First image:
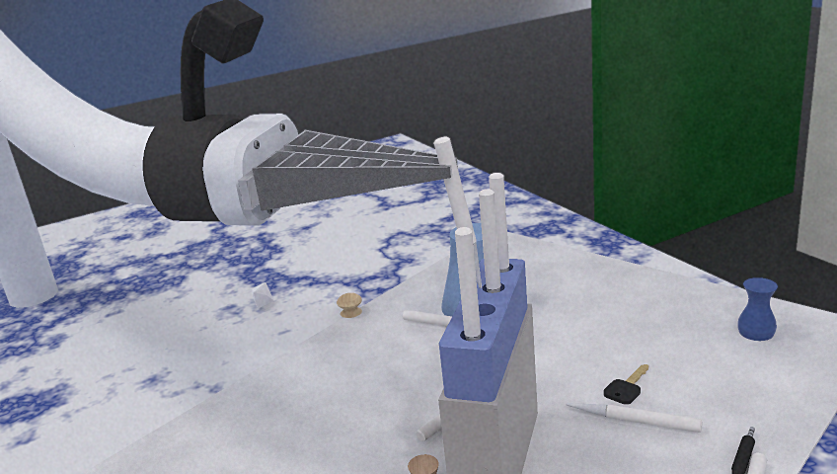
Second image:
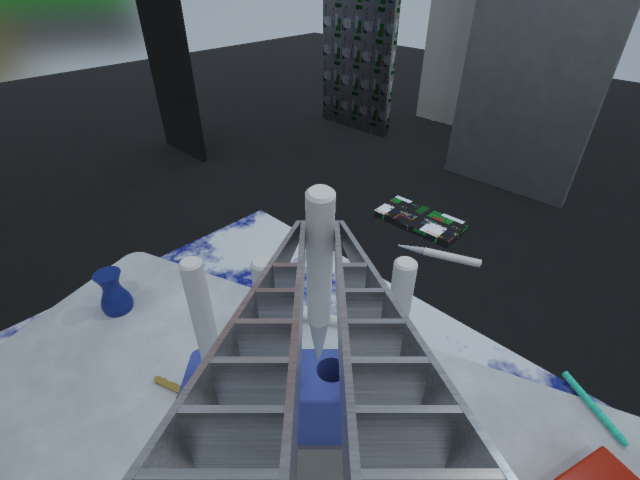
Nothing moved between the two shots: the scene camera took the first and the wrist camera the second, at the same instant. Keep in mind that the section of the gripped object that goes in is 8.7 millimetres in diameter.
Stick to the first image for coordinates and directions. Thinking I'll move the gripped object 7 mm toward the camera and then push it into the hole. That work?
Not yet. Swing the gripped object's upper end 9° right, pivoting on its tip. Then make that move, and guide it straight in.
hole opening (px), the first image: (483,309)
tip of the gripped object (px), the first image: (480,287)
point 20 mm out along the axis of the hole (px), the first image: (481,280)
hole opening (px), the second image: (331,369)
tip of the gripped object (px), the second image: (318,357)
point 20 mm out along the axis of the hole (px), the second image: (332,341)
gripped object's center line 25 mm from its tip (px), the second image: (318,326)
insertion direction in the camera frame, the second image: [0.00, 0.82, 0.57]
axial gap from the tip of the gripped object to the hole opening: 12 mm
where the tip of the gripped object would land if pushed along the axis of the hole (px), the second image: (318,374)
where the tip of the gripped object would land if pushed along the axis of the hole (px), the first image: (481,304)
